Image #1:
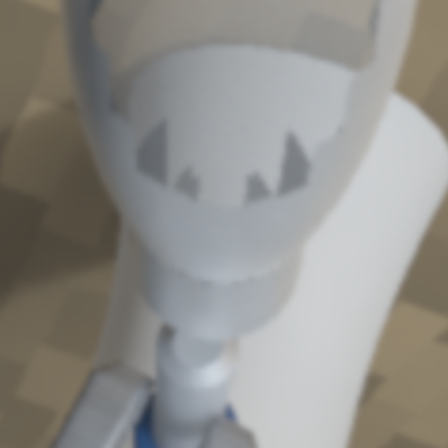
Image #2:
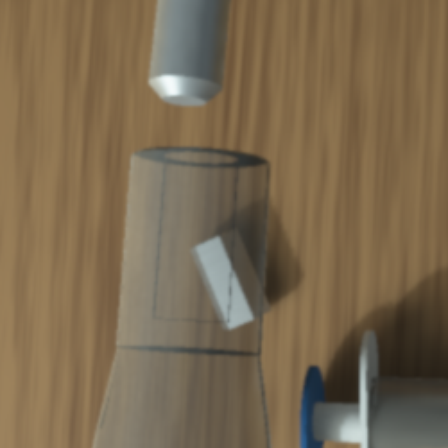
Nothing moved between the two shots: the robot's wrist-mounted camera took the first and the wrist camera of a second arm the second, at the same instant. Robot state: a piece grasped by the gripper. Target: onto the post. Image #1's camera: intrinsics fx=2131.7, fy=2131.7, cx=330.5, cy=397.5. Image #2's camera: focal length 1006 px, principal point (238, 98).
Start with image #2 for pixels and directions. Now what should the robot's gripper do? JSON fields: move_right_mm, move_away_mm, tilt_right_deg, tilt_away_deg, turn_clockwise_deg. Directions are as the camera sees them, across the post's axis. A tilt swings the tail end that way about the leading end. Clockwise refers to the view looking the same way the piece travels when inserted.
{"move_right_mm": -2.4, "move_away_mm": -6.6, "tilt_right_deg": -2, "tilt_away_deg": -2, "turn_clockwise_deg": 0}
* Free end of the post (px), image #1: (198, 343)
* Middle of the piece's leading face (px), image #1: (216, 258)
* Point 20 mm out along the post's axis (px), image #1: (204, 299)
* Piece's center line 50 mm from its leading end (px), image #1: (232, 58)
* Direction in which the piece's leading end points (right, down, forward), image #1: [-0.07, 0.19, 0.98]
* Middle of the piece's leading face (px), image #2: (201, 157)
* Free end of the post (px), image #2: (184, 100)
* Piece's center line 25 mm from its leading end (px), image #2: (185, 400)
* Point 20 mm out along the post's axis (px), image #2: (163, 300)
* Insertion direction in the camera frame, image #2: [0.09, -0.97, 0.24]
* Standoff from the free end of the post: 5 mm
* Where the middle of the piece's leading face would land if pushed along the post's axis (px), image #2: (205, 116)
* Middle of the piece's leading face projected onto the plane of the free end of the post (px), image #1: (215, 268)
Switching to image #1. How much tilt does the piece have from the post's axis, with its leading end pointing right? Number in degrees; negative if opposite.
1
